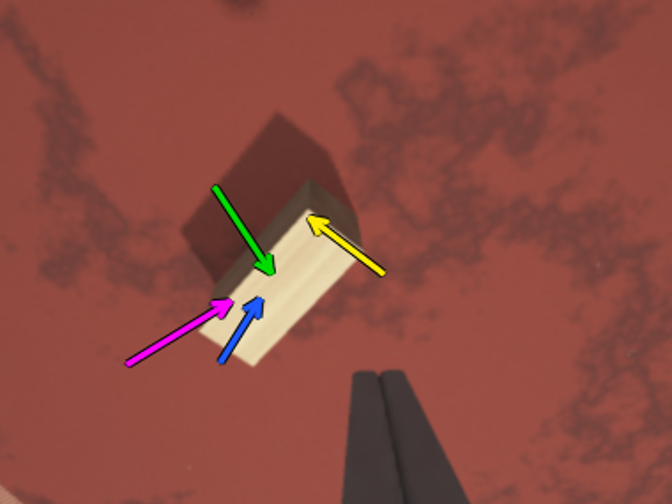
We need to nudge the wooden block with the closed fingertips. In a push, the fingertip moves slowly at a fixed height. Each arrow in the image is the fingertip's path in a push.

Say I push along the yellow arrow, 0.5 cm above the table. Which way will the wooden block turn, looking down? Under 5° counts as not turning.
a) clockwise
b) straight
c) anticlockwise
c

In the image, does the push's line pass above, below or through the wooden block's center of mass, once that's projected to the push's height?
Above it

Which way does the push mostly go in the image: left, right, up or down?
left

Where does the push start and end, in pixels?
From (382, 272) to (311, 218)
